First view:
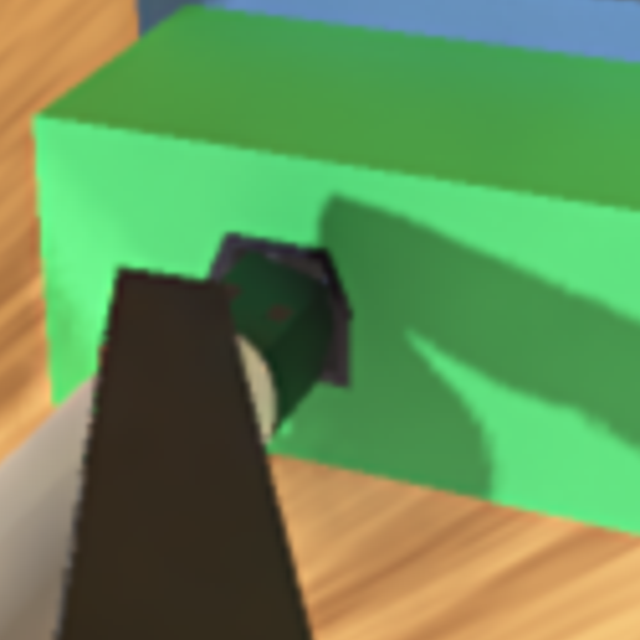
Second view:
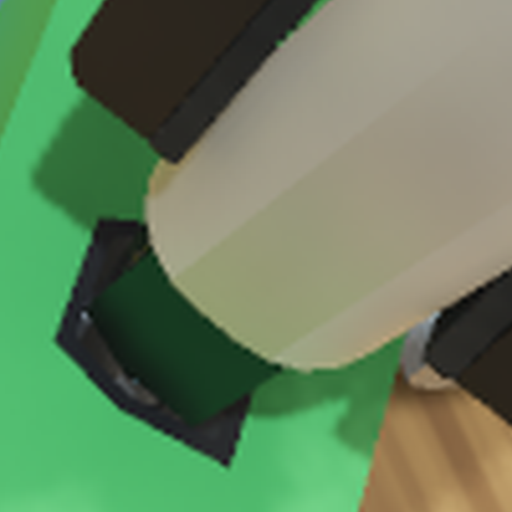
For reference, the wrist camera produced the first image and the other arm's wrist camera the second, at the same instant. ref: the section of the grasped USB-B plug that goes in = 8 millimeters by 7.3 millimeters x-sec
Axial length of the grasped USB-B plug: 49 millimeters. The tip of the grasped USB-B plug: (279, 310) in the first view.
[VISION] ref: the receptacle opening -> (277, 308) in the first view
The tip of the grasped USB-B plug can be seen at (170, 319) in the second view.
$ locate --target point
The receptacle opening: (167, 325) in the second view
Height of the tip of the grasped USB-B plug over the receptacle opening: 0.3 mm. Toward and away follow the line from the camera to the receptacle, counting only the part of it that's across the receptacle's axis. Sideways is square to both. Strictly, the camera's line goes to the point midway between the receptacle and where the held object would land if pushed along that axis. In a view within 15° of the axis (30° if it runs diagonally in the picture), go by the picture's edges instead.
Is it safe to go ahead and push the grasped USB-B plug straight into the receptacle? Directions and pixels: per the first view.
No. Turn the grasped USB-B plug 14° anticlockwise, as seen from its back end. Then guide it straight in.
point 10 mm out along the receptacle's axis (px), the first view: (214, 376)
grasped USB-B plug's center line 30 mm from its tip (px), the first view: (56, 550)
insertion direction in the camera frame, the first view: [0.44, -0.45, 0.78]
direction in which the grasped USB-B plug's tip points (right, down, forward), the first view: [0.45, -0.46, 0.76]
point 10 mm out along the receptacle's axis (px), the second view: (243, 261)
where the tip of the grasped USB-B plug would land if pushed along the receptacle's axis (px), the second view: (168, 320)
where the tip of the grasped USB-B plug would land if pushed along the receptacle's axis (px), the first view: (280, 308)
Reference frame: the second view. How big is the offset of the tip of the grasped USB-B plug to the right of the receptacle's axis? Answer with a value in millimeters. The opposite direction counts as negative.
+0.1
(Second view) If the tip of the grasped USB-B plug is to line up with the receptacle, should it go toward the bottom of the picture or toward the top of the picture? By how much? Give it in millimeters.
down, 0.2 mm
